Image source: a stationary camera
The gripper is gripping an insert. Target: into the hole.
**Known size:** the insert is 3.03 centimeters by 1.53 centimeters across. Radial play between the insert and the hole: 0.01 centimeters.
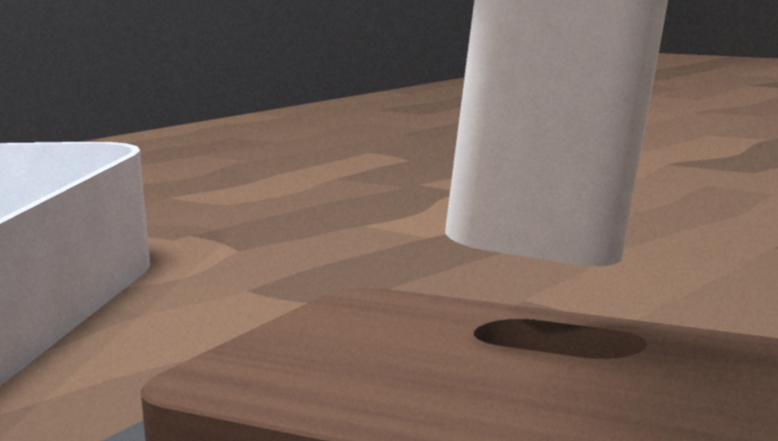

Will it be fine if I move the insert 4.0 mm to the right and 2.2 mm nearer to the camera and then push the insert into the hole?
No. Tilt the insert's back end 9 degrees to the left and 4 degrees further from the camera, pivoting on its bottom. Twist it 21 degrees clockwise, as seen from its back end. Then make that move, and push it straight in.

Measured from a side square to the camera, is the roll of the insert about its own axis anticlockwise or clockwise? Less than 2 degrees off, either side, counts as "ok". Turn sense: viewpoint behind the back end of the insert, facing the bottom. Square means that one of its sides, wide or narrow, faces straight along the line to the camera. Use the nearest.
ok

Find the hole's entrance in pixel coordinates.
[558, 337]

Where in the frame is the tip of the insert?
[533, 243]

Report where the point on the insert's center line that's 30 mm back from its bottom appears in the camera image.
[559, 69]

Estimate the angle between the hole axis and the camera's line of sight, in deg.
71 degrees

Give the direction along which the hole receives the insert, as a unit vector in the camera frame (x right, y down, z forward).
[0.04, 0.97, 0.23]

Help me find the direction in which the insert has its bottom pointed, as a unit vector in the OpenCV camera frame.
[-0.11, 0.95, 0.31]

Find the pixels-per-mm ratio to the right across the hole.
5.9

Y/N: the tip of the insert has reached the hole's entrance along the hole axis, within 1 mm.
No

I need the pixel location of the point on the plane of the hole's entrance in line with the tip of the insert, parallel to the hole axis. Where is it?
[534, 333]

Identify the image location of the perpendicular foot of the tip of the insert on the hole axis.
[557, 246]
